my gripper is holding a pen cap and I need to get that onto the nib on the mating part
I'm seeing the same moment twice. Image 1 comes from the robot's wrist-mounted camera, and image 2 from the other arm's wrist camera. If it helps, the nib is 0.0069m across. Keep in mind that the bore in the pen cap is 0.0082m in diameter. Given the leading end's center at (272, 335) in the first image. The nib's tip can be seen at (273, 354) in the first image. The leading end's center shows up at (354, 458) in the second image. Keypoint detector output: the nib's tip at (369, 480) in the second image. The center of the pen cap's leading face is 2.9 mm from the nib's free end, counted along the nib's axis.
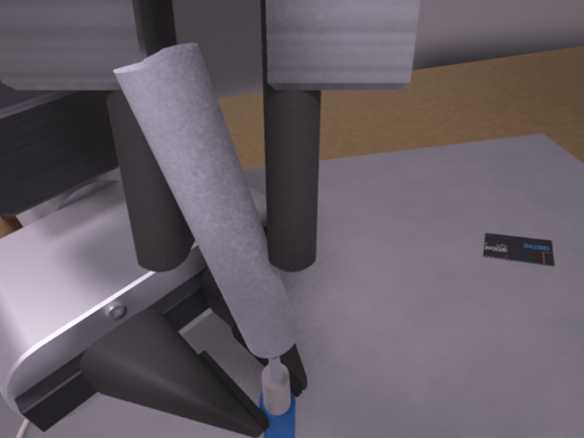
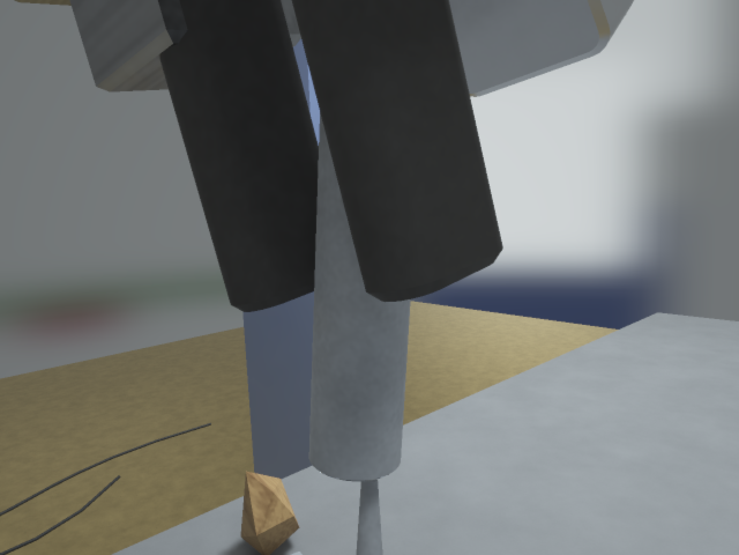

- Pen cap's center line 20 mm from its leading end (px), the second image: (362, 295)

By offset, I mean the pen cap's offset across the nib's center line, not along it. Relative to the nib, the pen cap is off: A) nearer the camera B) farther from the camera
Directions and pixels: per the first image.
B
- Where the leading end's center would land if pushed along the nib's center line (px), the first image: (273, 342)
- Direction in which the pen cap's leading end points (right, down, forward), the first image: [0.24, 0.79, 0.56]
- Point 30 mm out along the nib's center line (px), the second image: (369, 239)

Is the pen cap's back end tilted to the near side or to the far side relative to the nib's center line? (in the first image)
Far side

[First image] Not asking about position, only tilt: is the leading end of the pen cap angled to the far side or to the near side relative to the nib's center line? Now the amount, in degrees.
Near side, 11°
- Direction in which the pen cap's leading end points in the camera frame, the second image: [-0.05, 0.98, 0.17]
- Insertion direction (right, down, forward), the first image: [0.00, 0.70, 0.71]
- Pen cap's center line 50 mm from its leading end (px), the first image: (175, 102)
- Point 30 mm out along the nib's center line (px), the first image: (267, 264)
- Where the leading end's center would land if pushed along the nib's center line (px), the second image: (354, 484)
